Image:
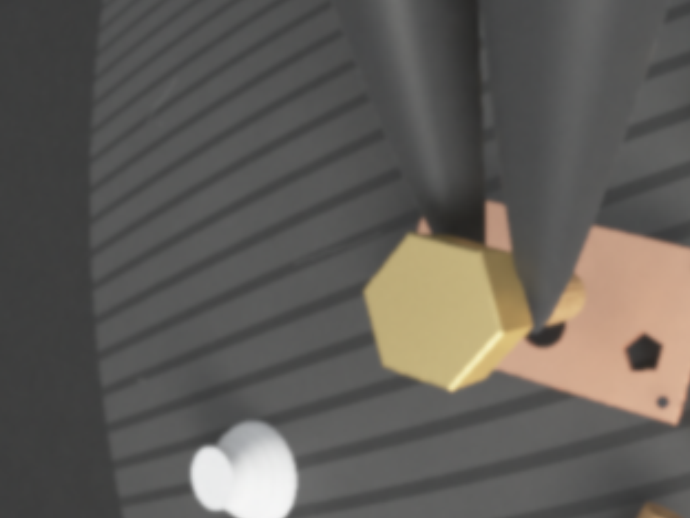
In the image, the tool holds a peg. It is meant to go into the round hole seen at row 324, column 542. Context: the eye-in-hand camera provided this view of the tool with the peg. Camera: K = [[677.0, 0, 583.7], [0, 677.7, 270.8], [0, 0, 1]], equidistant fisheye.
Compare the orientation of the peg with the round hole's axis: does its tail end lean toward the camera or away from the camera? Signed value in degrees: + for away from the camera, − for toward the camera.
-3
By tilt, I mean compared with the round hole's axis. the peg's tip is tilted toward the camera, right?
no
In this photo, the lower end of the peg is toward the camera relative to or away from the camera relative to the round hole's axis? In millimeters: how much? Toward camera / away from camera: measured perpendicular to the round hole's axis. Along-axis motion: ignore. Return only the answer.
Toward, 9.4 mm
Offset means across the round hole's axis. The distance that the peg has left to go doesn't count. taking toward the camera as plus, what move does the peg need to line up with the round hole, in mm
-9.4 mm
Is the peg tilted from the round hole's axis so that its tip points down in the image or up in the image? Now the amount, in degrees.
Up, 9°
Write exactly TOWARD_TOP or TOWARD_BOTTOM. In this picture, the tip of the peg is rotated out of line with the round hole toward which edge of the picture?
TOWARD_TOP
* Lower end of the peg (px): (560, 294)
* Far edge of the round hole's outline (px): (521, 317)
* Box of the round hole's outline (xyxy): [520, 300, 566, 348]
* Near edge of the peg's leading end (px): (584, 301)
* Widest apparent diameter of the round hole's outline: 49 px
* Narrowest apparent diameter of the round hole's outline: 46 px
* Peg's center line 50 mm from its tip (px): (492, 302)
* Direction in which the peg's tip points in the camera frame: [0.27, -0.01, 0.96]
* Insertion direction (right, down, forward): [0.27, 0.15, 0.95]
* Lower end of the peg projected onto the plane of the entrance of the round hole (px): (578, 301)
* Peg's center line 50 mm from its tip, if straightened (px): (491, 267)
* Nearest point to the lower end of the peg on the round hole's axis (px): (521, 319)
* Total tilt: 9°
